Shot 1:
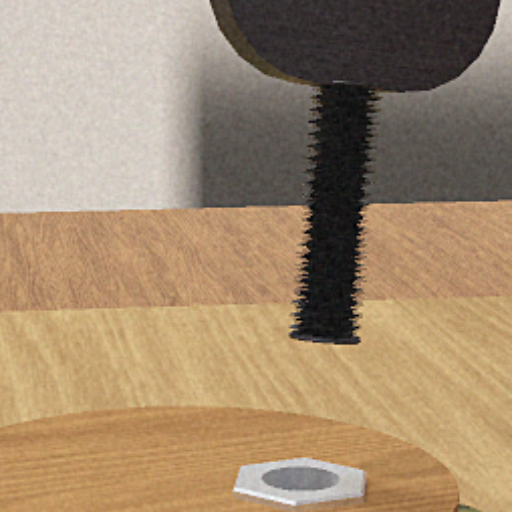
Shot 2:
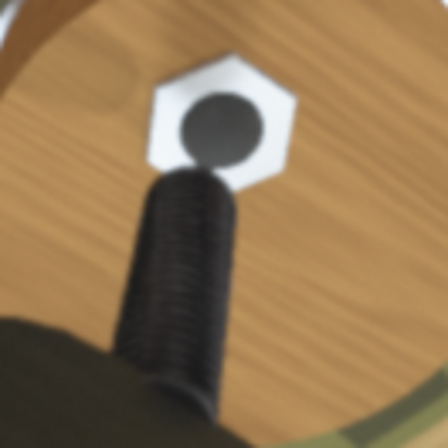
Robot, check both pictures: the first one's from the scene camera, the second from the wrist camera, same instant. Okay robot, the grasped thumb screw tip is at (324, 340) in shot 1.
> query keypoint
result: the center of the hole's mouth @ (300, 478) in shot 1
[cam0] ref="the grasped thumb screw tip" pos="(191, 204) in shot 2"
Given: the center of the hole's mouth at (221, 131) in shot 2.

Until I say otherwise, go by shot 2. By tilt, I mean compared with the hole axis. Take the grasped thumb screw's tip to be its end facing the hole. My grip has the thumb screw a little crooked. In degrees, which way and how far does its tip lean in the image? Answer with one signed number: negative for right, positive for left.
-10.0°

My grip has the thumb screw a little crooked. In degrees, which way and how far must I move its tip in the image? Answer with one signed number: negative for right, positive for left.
10.0°

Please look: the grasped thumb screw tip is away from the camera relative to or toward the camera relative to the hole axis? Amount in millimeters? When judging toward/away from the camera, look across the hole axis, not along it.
toward, 2 mm

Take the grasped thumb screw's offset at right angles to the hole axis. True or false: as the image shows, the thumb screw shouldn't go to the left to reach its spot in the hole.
True

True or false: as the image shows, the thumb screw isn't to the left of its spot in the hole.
False
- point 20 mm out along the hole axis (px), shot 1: (302, 332)
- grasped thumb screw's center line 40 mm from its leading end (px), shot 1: (351, 40)
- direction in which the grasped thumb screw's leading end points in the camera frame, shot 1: [-0.09, 0.99, 0.05]
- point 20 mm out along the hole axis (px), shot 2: (246, 216)
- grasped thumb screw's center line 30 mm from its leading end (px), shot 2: (161, 389)
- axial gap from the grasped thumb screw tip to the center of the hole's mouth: 18 mm
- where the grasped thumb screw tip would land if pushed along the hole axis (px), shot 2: (175, 129)
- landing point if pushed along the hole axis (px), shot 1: (322, 468)

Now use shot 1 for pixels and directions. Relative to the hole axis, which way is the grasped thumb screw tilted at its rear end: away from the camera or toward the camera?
away

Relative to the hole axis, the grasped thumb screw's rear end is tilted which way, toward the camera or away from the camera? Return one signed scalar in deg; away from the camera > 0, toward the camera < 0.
9.2

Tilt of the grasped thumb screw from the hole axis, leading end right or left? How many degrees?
left, 4.3°

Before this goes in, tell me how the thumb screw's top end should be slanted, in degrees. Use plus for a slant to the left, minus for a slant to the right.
+4.3°
